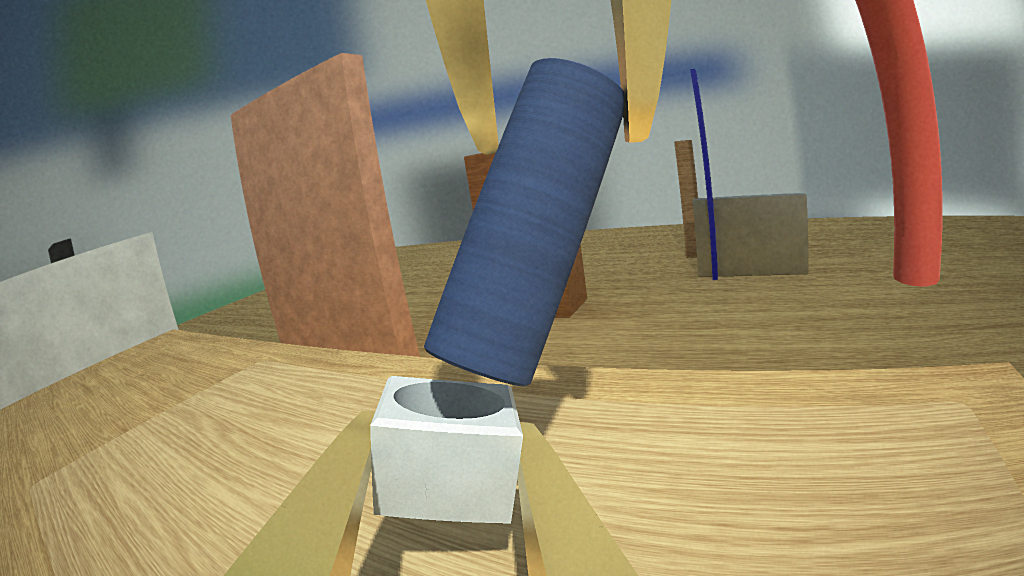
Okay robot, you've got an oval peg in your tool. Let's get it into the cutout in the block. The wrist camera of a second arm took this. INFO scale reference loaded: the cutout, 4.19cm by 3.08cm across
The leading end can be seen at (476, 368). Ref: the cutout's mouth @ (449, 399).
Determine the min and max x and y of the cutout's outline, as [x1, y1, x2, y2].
[393, 382, 504, 418]
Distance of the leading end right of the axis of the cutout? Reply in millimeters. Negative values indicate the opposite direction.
+9
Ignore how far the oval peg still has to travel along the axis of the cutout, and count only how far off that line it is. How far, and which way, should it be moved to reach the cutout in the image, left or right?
9 mm left
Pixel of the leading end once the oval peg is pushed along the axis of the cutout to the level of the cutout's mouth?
(473, 403)
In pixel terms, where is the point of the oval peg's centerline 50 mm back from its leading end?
(523, 237)
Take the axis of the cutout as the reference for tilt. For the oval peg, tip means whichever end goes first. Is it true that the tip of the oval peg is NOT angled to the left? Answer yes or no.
no
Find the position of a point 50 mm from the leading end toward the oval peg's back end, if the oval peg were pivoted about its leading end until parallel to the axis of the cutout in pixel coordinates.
(489, 228)
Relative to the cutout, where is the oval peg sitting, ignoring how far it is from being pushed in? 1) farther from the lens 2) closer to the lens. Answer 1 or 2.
2
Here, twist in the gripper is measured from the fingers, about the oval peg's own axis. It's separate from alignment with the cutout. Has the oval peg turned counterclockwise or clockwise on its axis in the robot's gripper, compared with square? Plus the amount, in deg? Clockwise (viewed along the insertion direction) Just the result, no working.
Counterclockwise, 6 degrees
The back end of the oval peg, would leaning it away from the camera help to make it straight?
No
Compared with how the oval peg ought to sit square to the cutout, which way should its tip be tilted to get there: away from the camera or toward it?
Away from the camera
